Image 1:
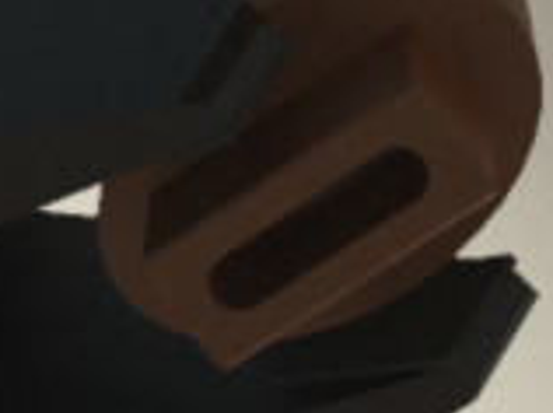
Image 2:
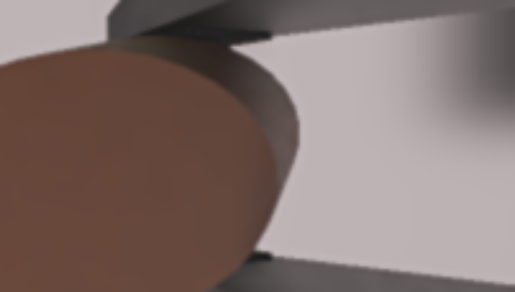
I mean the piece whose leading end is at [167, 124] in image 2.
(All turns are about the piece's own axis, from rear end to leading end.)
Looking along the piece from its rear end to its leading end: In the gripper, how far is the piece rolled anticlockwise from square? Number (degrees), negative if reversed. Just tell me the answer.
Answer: 5.7

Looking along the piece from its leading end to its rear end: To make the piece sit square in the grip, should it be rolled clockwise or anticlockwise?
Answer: Anticlockwise

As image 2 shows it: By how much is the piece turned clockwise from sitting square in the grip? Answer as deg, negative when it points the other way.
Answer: -5.7

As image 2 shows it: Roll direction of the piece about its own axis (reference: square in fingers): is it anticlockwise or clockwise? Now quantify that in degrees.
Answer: 5.7° anticlockwise
